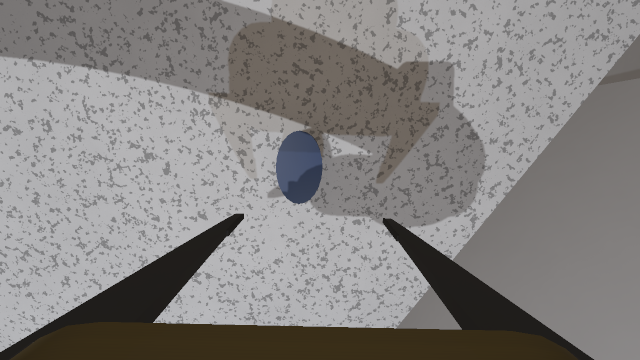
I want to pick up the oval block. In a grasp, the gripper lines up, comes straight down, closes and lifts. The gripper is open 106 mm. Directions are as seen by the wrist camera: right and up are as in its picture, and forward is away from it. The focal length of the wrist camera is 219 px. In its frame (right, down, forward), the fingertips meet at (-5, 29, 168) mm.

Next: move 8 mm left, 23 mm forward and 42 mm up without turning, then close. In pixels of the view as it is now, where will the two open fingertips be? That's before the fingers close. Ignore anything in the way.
(244, 163) and (365, 167)

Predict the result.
It's held firmly, and lifts cleanly.

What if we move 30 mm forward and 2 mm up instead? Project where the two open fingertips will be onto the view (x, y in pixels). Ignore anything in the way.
(255, 208) and (373, 212)

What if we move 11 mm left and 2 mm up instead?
(229, 212) and (368, 217)

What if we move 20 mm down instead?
(244, 241) and (382, 245)
